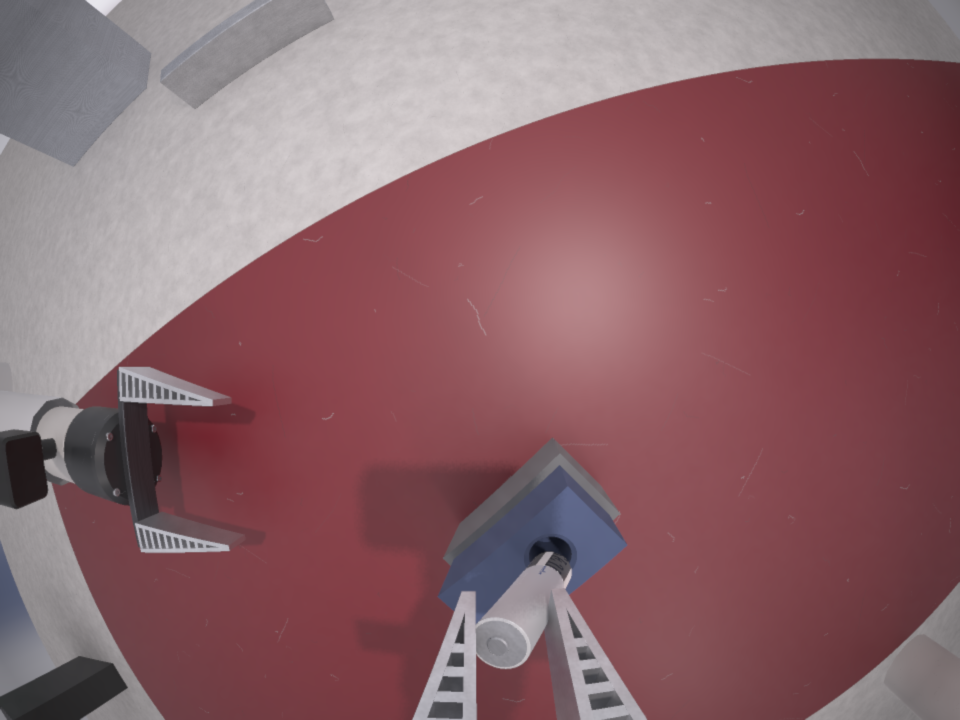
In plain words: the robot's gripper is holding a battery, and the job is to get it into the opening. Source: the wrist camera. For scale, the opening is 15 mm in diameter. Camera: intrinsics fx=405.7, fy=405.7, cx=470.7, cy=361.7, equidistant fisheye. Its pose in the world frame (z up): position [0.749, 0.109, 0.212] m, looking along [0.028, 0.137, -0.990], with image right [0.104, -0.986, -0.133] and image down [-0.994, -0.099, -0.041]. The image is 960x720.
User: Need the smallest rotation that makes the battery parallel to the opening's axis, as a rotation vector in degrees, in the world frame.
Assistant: [17, -4, 0]
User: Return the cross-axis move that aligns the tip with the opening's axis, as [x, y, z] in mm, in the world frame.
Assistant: [2.5, 0.2, 0.0]
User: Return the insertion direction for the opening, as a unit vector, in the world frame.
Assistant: [0.00, 0.00, -1.00]
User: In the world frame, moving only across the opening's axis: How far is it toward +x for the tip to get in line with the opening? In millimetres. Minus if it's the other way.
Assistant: +2.5
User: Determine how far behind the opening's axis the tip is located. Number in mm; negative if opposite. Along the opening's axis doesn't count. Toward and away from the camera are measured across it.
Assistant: +2.5
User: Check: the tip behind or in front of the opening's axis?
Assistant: Behind
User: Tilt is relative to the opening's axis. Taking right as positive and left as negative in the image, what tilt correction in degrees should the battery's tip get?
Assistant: -15°
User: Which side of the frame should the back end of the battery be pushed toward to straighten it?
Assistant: Right
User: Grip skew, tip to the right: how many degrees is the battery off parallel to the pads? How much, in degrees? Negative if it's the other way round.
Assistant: +24
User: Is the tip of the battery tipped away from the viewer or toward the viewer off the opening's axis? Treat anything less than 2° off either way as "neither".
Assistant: Away
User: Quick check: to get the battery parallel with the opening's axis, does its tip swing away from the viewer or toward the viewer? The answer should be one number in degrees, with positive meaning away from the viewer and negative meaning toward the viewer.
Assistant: -8
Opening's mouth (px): [550, 557]
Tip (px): [550, 571]
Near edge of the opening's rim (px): [548, 538]
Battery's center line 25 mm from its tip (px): [530, 601]
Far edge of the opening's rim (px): [552, 576]
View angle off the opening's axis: 25°
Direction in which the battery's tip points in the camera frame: [0.40, 0.13, 0.91]
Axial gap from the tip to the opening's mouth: 5.6 mm
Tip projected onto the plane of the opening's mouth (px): [549, 564]
